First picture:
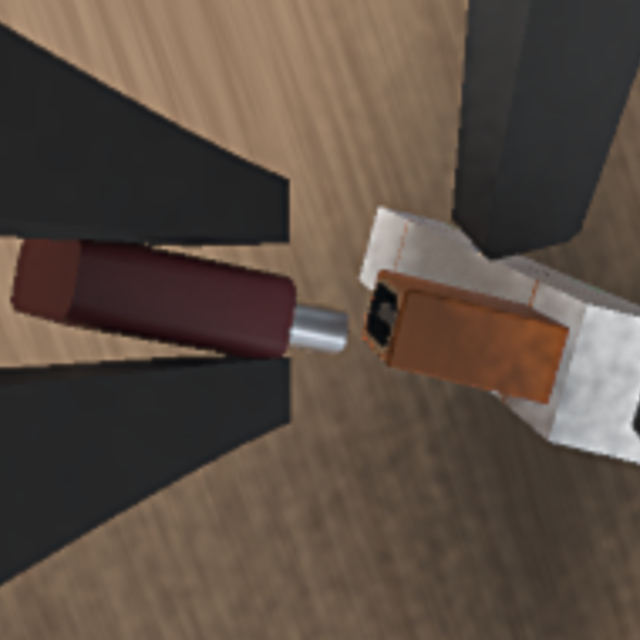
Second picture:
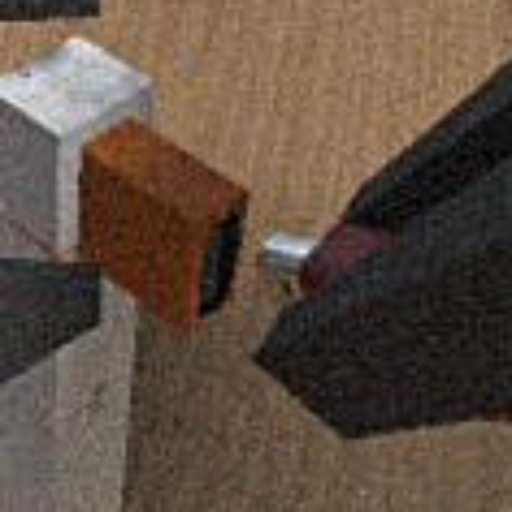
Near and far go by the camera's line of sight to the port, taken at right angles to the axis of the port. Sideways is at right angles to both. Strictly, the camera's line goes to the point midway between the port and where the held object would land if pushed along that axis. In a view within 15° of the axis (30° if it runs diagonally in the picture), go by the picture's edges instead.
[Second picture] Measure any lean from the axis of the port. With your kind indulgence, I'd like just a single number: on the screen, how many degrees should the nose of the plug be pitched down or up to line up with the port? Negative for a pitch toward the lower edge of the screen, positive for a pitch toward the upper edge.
+15°

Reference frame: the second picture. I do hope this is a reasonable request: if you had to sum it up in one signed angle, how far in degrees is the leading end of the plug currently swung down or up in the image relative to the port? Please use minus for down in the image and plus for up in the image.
-15°

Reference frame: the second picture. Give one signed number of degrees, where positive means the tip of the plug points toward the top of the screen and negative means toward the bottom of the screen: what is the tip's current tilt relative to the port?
-15

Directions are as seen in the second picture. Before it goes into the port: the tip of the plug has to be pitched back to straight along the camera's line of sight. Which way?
Toward the lens

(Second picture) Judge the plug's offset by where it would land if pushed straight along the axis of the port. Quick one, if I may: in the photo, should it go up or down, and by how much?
Down, 2 mm

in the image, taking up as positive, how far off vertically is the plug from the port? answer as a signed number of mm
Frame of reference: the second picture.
+2 mm

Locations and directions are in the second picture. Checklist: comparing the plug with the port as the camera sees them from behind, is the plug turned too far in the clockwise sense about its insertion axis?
No

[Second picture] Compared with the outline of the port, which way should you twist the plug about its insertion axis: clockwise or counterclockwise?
Twist it clockwise.

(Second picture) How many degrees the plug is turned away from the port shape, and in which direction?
11° counterclockwise

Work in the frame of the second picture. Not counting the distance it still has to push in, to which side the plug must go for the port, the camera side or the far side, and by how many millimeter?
To the camera side, 3 mm.

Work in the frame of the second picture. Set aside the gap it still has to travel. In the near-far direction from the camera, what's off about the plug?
It's too far from the camera.
